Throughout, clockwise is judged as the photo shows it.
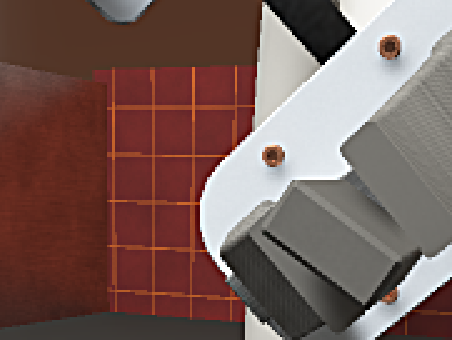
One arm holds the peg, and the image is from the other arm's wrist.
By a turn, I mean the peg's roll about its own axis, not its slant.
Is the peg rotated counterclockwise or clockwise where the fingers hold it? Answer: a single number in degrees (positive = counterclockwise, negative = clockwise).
+14
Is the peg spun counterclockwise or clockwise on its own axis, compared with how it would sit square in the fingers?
Counterclockwise
